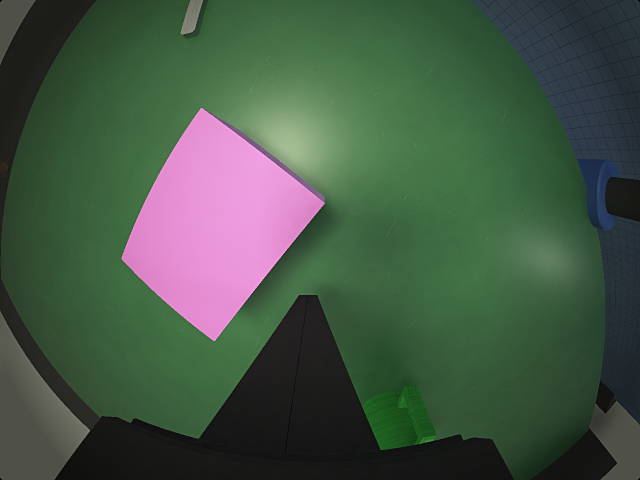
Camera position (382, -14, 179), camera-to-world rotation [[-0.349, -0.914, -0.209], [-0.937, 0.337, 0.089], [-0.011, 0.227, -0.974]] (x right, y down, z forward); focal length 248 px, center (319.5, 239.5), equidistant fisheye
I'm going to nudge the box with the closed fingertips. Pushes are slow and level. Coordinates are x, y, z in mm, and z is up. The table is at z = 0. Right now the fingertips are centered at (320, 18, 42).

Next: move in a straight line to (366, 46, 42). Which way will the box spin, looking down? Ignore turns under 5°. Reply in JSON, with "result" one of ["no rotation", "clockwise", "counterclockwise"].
{"result": "no rotation"}

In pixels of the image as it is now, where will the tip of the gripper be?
(238, 245)

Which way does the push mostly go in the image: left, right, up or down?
left

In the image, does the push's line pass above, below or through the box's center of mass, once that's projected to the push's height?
Through it

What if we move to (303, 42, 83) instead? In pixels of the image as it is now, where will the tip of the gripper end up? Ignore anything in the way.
(274, 372)

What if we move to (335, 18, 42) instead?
(299, 277)

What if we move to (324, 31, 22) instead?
(290, 286)
